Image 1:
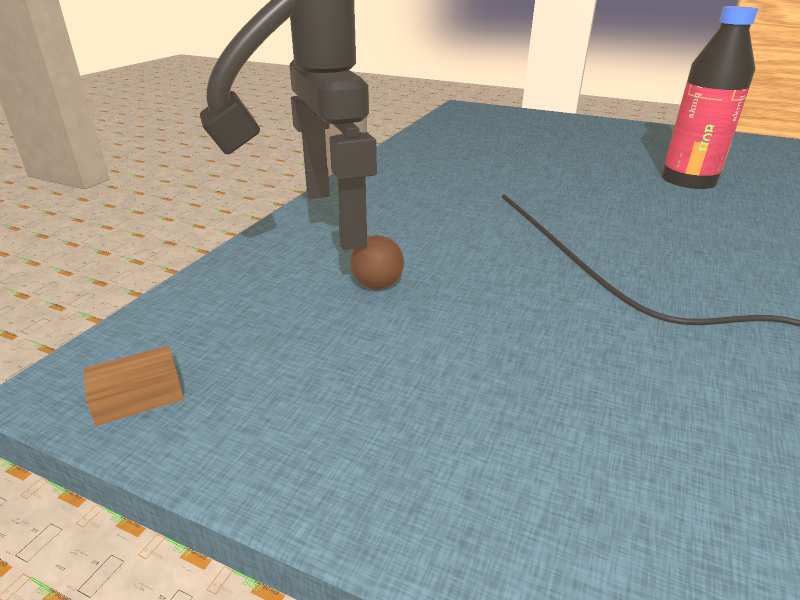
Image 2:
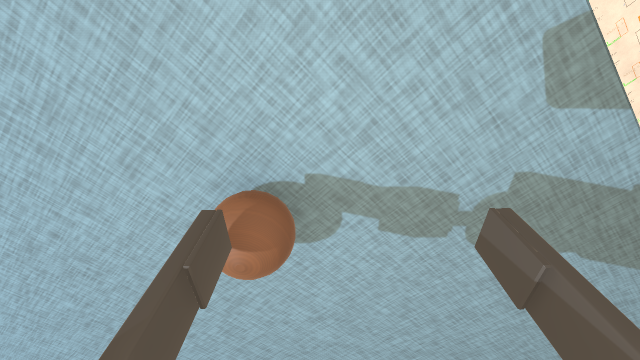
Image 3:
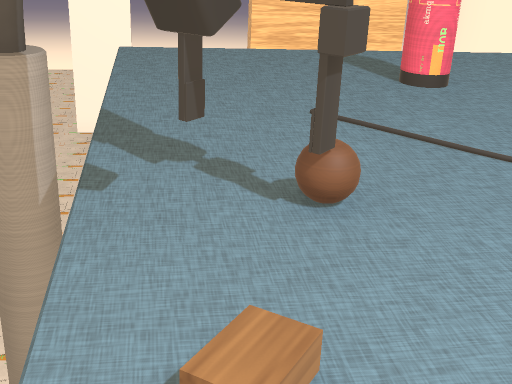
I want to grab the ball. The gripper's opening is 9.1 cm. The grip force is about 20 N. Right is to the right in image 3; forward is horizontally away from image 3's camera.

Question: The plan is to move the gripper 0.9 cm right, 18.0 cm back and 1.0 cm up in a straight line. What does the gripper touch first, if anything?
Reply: Nothing
